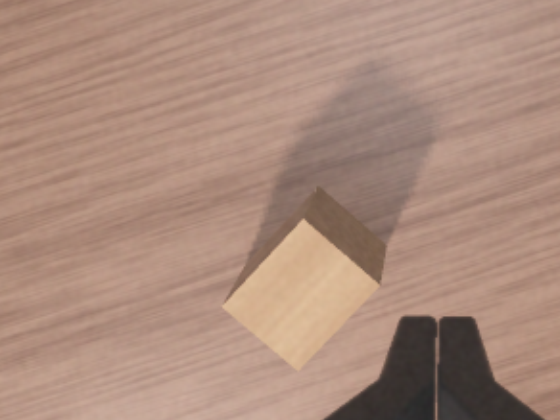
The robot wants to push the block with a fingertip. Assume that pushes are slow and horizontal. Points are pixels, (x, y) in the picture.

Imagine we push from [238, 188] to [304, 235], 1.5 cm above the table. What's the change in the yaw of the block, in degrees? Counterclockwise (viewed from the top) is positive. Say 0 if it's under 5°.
-29
